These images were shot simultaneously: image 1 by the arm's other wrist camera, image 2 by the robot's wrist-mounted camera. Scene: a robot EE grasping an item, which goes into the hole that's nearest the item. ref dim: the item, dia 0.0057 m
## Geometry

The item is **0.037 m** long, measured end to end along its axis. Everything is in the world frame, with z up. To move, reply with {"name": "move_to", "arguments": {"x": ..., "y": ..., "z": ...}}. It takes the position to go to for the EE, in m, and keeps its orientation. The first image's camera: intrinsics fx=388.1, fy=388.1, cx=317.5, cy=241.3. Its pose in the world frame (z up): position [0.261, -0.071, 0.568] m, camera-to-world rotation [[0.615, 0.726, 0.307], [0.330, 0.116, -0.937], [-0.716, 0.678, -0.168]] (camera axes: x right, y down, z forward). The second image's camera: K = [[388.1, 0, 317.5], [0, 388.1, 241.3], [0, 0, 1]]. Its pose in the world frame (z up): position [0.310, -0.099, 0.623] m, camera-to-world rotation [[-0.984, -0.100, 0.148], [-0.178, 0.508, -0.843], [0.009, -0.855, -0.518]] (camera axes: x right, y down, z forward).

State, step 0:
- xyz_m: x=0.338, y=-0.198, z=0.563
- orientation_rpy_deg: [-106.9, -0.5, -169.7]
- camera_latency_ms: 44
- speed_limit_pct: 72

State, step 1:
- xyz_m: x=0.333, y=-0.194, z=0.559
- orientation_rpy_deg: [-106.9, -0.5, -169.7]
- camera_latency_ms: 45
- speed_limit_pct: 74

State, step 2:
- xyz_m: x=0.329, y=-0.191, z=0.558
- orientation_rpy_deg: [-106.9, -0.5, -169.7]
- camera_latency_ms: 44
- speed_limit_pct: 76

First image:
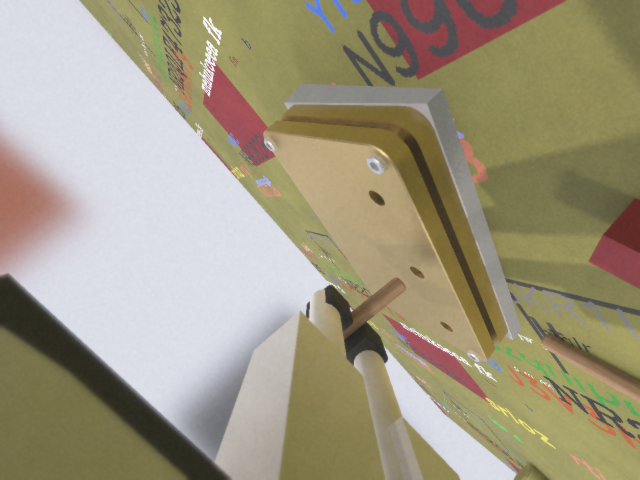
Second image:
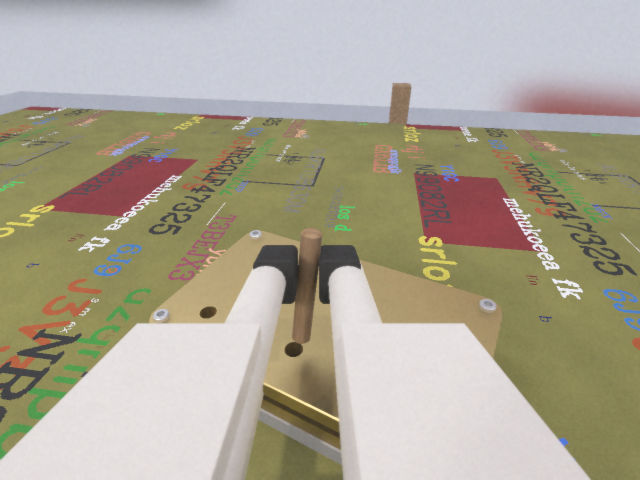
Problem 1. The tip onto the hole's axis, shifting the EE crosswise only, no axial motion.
{"name": "move_to", "arguments": {"x": 0.332, "y": -0.193, "z": 0.558}}

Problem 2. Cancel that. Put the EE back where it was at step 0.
{"name": "move_to", "arguments": {"x": 0.338, "y": -0.198, "z": 0.563}}
